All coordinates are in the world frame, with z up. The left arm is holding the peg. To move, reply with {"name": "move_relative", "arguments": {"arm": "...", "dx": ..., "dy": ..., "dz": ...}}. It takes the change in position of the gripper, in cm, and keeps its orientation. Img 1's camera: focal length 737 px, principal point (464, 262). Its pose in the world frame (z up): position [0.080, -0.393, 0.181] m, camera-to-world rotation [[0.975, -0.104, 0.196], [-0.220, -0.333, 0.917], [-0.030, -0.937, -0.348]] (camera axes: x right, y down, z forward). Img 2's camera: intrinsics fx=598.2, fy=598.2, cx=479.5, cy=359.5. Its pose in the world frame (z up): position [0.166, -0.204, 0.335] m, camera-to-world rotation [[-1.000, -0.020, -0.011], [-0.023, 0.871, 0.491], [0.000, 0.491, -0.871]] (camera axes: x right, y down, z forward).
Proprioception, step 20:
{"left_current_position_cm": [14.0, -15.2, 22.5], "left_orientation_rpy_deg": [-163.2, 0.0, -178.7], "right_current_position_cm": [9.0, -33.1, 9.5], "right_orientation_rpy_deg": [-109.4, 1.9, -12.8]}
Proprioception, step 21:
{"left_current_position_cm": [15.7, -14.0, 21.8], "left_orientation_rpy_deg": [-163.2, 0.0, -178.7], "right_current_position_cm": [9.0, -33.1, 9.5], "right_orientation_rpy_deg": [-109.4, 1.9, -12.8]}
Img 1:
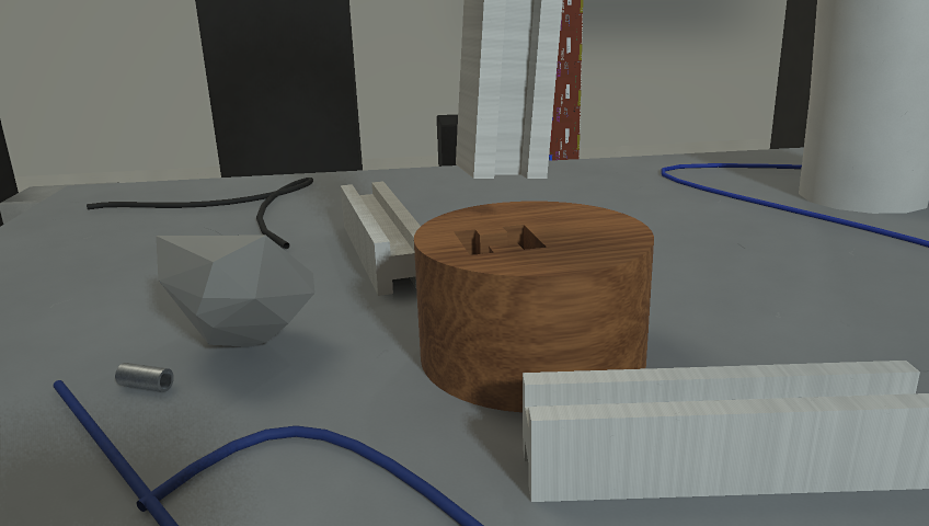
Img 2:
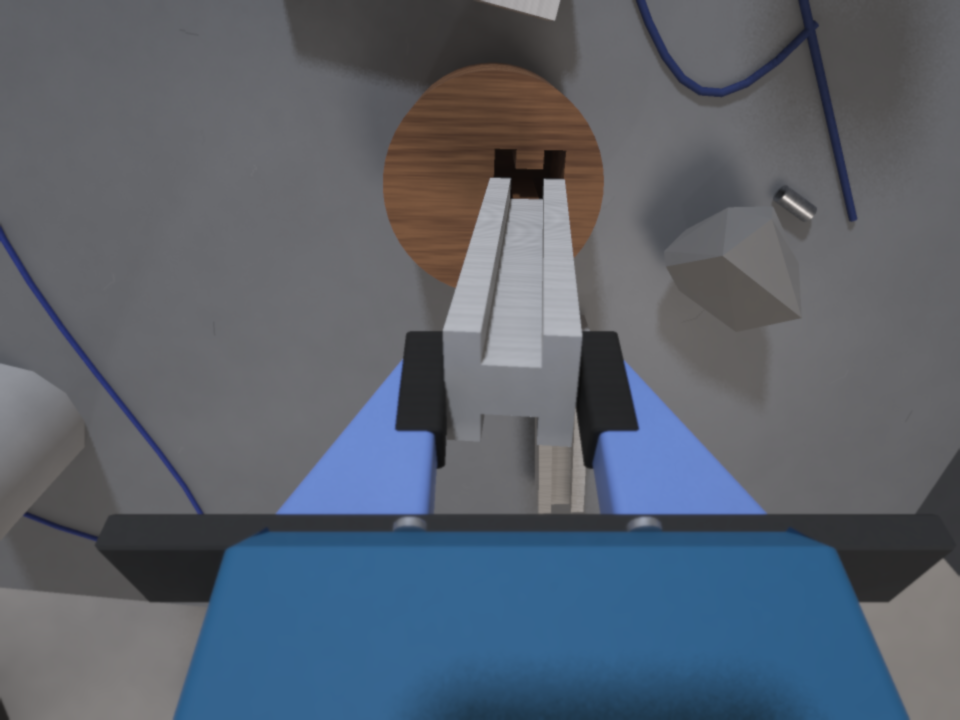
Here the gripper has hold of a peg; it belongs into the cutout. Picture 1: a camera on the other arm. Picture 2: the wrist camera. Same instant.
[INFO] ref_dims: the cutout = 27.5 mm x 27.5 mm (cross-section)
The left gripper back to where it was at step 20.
{"name": "move_relative", "arguments": {"arm": "left", "dx": -1.7, "dy": -1.2, "dz": 0.7}}
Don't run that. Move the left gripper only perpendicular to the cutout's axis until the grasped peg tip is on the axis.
{"name": "move_relative", "arguments": {"arm": "left", "dx": -0.2, "dy": -0.5, "dz": 0.0}}
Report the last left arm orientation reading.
[-163.2, 0.0, -178.7]
